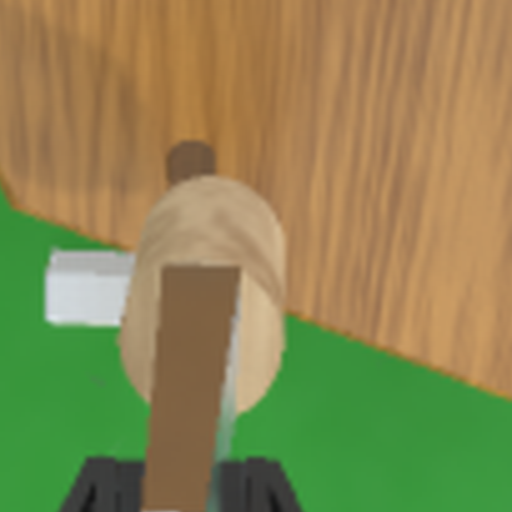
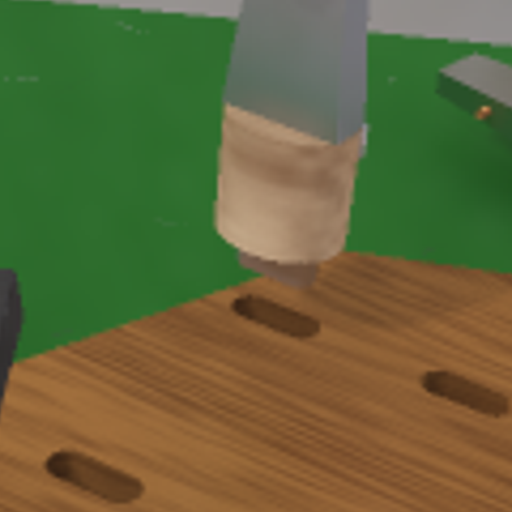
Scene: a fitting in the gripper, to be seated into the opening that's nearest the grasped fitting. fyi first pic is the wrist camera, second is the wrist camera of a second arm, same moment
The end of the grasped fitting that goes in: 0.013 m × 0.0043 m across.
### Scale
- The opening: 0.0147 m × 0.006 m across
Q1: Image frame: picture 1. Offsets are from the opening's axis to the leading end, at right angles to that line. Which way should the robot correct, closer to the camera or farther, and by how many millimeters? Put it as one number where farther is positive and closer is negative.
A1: +1.2 mm
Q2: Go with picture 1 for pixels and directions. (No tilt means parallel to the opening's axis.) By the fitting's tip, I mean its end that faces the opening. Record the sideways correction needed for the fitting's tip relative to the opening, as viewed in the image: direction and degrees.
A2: Left, 3°
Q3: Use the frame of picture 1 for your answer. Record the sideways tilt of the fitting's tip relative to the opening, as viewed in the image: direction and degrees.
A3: Right, 3°
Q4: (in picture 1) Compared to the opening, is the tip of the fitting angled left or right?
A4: Right.
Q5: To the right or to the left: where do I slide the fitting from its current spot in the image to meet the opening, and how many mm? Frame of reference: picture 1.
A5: To the left, 2.9 mm
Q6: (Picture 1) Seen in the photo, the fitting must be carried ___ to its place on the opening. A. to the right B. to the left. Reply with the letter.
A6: B
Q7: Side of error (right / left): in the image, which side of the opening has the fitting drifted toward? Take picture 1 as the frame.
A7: Right
